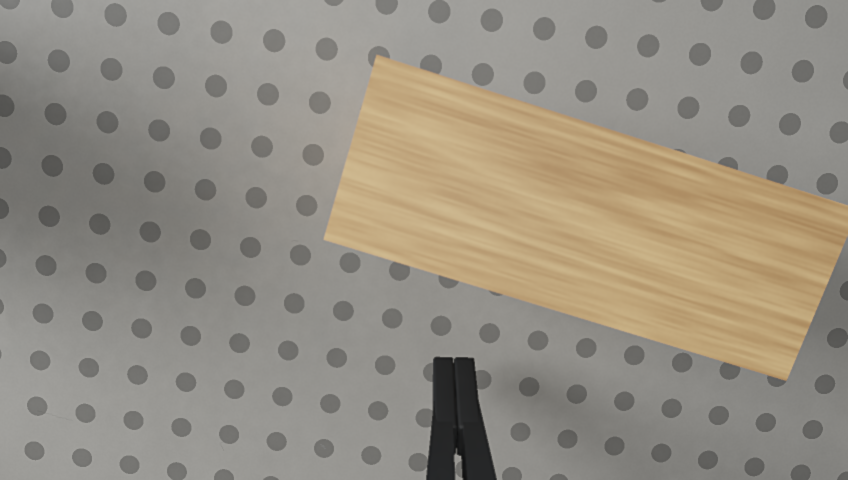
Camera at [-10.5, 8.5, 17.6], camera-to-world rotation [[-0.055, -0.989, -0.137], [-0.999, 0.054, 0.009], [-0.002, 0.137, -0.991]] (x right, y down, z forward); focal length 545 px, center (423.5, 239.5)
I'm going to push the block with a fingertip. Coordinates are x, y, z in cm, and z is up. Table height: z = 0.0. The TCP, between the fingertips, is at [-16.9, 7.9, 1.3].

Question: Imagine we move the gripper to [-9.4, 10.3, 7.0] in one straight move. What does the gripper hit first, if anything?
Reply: The block
